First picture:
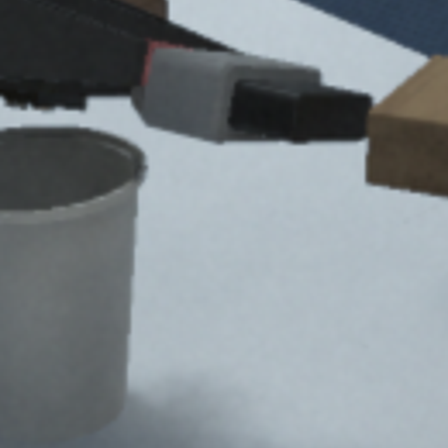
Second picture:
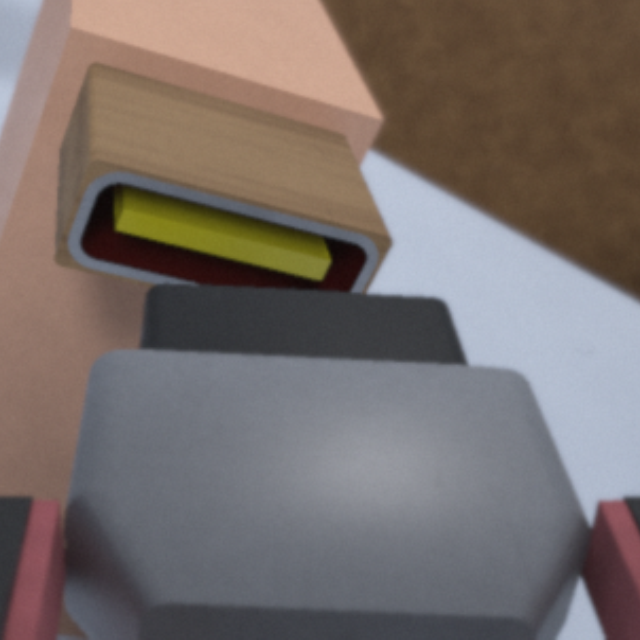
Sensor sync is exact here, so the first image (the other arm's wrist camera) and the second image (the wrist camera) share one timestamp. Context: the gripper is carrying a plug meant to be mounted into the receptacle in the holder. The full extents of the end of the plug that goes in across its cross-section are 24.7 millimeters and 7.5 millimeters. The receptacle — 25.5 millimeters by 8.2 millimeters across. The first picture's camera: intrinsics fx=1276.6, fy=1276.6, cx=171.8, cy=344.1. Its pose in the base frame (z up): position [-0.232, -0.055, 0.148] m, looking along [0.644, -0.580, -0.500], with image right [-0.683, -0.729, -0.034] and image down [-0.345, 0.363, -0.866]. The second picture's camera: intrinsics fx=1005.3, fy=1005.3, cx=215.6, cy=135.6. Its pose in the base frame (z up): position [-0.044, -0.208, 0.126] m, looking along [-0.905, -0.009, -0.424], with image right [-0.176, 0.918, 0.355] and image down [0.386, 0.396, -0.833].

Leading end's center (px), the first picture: (334, 118)
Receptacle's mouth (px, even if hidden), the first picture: (401, 117)
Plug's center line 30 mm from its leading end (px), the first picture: (173, 82)
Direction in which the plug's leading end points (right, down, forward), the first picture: [0.81, 0.29, -0.52]
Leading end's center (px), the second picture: (294, 326)
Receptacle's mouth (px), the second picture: (226, 251)
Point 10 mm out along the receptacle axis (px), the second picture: (242, 324)
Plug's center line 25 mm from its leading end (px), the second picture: (324, 582)
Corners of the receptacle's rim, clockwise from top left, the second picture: (103, 177), (374, 247), (337, 317), (73, 254)
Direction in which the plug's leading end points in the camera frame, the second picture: [0.00, -0.44, 0.90]
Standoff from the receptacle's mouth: 8.8 mm
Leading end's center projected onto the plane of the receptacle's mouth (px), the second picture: (277, 262)
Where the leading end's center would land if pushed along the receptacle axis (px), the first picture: (390, 126)
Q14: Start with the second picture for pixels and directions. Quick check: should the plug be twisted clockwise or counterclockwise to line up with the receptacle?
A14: clockwise
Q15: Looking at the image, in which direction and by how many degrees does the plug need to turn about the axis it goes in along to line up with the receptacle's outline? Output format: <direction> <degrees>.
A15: clockwise 17.3
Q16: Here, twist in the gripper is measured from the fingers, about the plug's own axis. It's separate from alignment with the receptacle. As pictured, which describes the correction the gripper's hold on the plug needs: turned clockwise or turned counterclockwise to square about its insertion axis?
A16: It needs to be turned counterclockwise.
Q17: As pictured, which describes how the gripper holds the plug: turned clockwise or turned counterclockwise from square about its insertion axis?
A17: It's held turned clockwise from square.
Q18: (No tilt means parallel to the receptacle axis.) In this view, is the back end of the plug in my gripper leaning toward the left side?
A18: Yes
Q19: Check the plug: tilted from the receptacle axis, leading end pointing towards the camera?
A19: No
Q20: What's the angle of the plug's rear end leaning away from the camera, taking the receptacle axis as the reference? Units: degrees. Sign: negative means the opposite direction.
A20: -4.6
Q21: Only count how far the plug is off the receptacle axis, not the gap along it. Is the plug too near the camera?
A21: No
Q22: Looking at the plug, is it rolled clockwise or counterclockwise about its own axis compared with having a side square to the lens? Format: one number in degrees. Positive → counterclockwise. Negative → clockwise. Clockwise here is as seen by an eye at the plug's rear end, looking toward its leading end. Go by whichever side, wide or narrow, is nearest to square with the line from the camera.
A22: -10.8
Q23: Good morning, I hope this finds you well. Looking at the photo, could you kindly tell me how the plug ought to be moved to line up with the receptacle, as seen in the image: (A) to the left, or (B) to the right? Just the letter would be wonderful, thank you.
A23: A
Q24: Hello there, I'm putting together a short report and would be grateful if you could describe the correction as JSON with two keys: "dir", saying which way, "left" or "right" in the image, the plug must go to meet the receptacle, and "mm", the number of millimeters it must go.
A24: {"dir": "left", "mm": 4.1}
